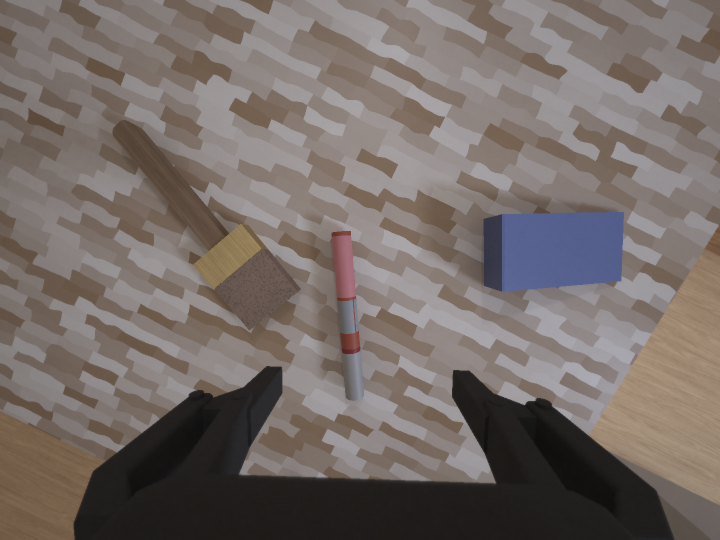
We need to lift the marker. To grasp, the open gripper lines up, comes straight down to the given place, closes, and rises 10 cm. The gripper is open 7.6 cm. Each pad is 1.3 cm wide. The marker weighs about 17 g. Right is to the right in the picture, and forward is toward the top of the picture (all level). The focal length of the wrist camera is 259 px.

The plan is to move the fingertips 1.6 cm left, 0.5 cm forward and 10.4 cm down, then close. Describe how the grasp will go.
It's held firmly, and lifts cleanly.
